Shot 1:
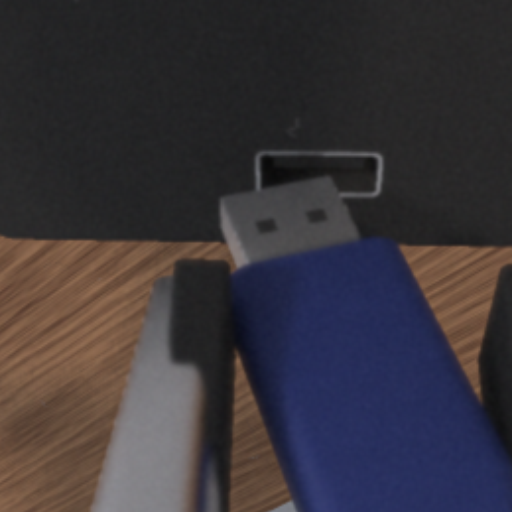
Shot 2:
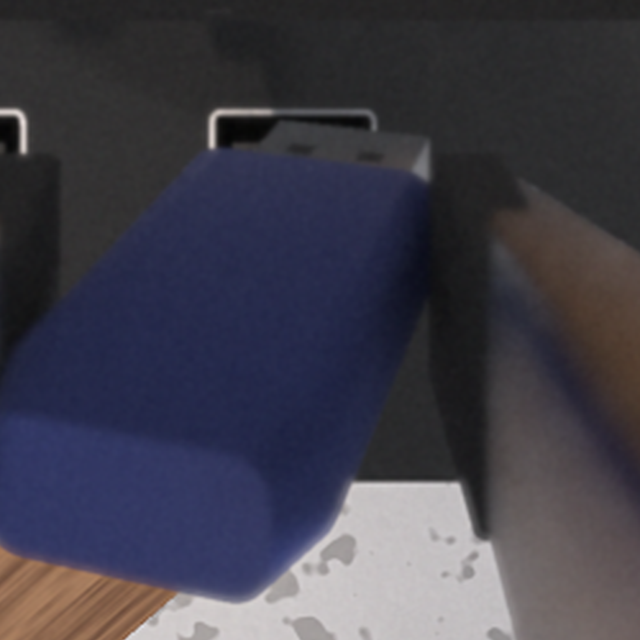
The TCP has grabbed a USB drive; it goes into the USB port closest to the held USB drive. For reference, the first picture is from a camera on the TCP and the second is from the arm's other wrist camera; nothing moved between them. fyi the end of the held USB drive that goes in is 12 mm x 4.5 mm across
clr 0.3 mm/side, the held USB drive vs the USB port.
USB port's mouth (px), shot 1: (318, 174)
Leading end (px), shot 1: (275, 201)
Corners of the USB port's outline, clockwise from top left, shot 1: (259, 153), (379, 155), (376, 193), (259, 191)
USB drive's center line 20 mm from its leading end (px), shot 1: (336, 338)
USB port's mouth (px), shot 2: (292, 144)
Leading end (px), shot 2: (353, 155)
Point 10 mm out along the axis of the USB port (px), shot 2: (297, 194)
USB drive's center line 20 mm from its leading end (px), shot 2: (280, 265)
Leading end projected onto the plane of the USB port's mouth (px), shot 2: (349, 137)
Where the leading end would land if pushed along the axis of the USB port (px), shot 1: (276, 177)
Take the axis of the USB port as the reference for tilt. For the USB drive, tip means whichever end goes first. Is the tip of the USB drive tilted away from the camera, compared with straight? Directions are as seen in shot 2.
Yes
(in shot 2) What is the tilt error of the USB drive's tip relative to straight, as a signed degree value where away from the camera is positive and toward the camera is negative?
+3°
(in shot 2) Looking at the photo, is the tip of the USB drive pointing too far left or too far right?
It's pointing too far right.
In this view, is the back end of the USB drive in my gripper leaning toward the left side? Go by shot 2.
Yes
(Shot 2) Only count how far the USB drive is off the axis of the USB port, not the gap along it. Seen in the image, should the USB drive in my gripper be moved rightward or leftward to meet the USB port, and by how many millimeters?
Leftward, 4.6 mm
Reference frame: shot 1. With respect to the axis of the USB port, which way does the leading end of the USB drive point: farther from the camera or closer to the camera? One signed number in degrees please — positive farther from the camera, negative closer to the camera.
0
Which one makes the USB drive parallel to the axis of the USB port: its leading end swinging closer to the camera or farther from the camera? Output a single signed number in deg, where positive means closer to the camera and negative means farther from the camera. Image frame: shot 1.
0
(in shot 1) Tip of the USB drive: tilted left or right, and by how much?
Left by 18°
